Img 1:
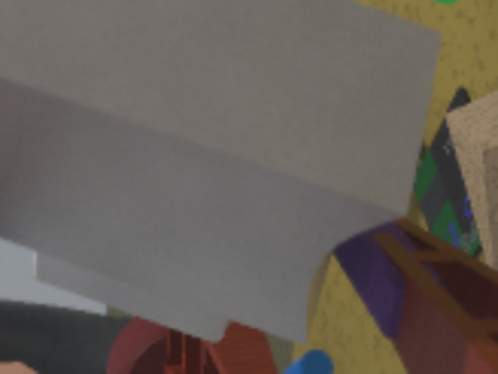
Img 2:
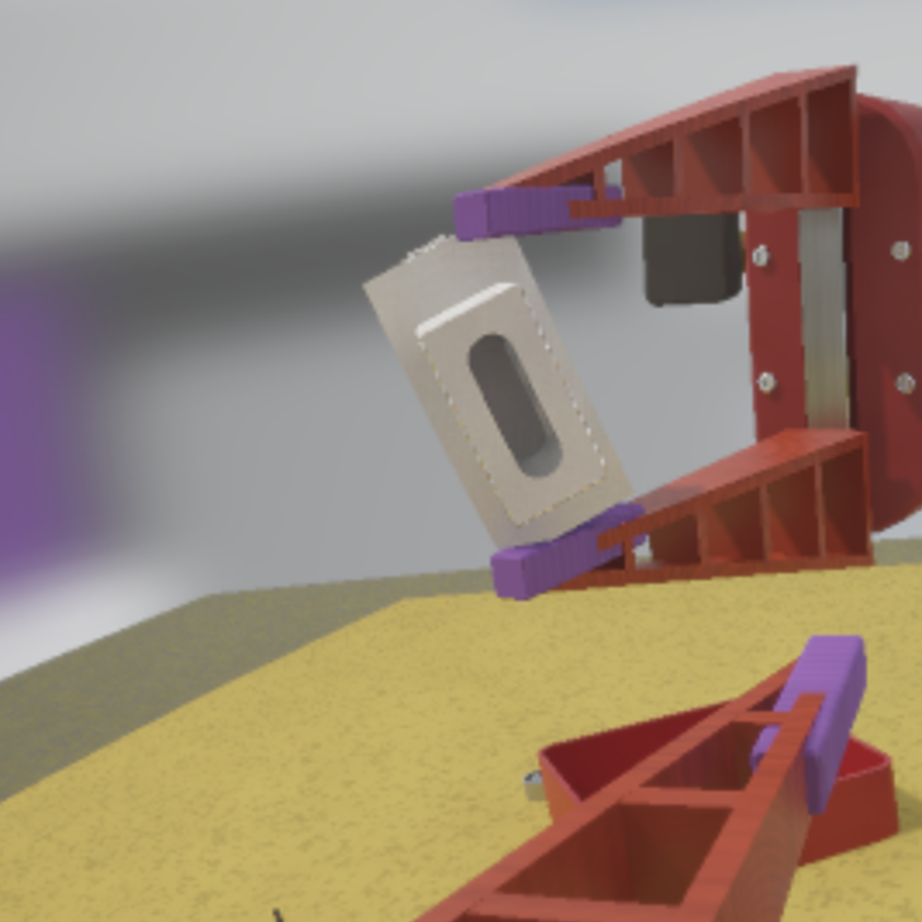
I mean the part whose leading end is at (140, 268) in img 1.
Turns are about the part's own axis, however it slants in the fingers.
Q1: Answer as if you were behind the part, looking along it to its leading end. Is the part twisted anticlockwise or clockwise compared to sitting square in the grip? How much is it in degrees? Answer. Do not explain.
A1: Clockwise, 20 degrees
